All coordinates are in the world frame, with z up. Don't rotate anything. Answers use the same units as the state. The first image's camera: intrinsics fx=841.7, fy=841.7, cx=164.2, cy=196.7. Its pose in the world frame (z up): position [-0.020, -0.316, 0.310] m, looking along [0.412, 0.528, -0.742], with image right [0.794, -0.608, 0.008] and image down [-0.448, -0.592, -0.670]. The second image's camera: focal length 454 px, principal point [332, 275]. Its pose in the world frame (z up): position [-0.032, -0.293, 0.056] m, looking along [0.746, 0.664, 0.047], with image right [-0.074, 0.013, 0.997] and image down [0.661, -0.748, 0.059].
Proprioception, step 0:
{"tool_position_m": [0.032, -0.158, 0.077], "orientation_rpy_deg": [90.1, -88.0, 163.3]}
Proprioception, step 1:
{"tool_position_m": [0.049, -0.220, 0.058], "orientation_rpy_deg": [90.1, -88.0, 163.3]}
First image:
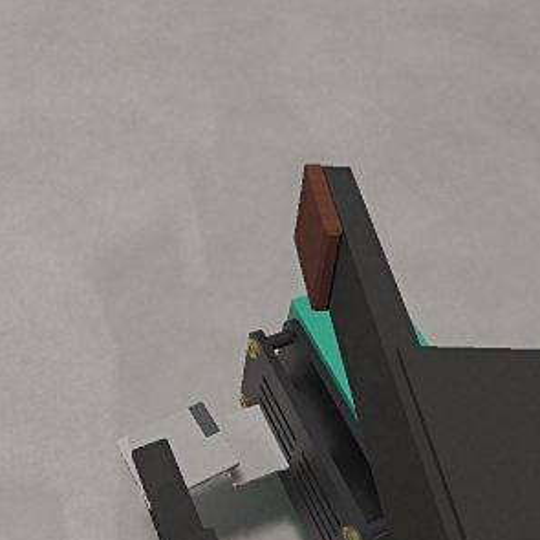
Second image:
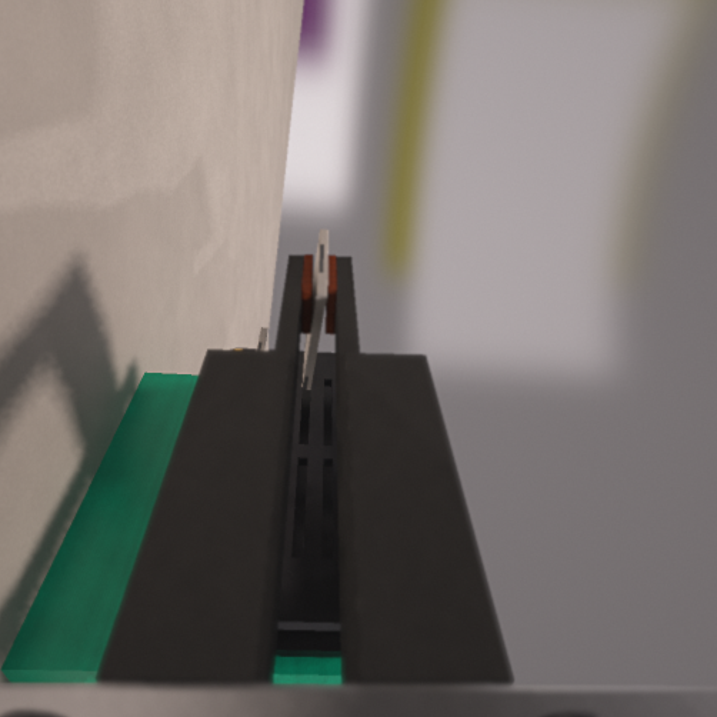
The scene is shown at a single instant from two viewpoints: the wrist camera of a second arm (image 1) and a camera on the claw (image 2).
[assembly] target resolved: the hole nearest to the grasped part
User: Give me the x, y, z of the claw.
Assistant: [0.049, -0.220, 0.058]
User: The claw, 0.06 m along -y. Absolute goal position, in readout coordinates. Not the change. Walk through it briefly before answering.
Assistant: Now at [0.049, -0.220, 0.058]
Move by [0.000, -0.060, 0.000]
x: 0.049 + 0.000 = 0.049
y: -0.220 - 0.060 = -0.280
z: 0.058 + 0.000 = 0.058
Answer: [0.049, -0.280, 0.058]
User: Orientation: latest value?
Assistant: [90.1, -88.0, 163.3]
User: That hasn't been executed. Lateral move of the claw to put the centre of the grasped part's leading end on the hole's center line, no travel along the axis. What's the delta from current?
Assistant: [0.000, -0.002, 0.000]
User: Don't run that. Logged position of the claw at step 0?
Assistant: [0.032, -0.158, 0.077]
